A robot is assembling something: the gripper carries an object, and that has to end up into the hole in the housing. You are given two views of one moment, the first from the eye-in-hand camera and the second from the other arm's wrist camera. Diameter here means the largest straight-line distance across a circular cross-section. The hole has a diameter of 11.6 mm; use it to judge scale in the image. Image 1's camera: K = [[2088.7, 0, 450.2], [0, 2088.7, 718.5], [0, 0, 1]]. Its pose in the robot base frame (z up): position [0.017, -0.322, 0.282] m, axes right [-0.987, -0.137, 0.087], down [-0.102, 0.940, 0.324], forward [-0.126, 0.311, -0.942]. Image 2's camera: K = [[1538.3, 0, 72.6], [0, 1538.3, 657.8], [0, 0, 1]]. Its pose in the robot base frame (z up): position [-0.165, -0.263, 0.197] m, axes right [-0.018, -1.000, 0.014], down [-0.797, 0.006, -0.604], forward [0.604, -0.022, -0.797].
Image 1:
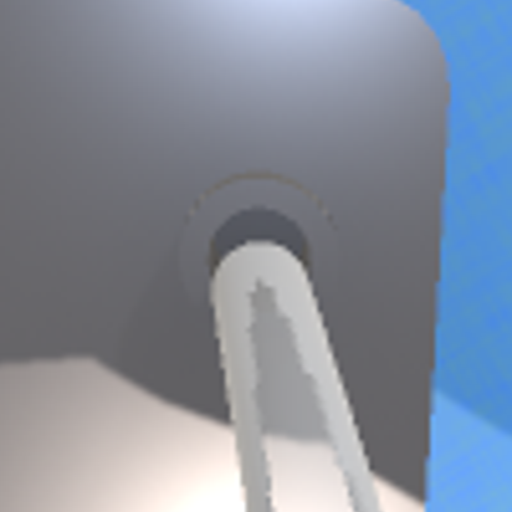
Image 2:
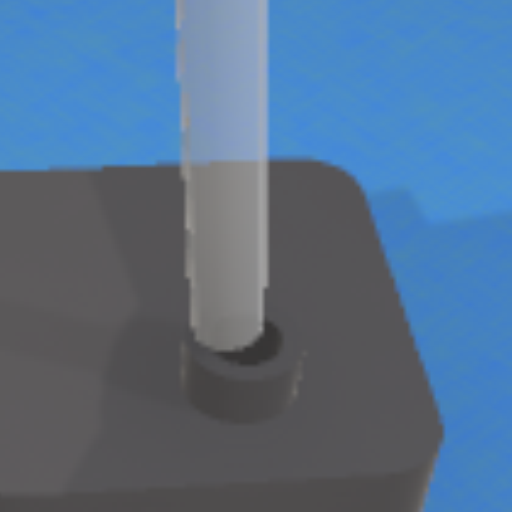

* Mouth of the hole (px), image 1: (259, 260)
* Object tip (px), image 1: (260, 290)
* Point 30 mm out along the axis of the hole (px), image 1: (259, 295)
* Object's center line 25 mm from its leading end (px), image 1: (275, 353)
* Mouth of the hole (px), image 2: (244, 339)
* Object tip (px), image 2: (227, 324)
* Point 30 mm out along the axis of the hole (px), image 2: (267, 168)
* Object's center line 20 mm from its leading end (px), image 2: (225, 219)
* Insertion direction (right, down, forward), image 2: [-0.01, 0.60, 0.80]
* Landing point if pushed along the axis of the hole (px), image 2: (225, 341)
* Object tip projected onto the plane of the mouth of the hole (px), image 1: (260, 286)

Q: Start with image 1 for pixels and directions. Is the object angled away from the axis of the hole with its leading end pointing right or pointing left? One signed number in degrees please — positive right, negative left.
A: -3

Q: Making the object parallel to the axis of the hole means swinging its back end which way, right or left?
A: Left

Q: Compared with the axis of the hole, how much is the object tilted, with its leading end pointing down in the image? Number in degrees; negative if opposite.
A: -7

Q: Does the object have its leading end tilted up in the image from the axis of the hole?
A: Yes

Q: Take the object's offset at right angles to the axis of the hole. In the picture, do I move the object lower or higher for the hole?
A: Move it higher in the picture.

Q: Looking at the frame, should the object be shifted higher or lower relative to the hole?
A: Higher

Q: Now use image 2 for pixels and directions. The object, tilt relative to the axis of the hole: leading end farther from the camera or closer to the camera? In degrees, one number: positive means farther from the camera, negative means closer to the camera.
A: +5

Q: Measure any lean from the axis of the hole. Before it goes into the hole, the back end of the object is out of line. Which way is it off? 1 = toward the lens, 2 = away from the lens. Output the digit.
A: 1
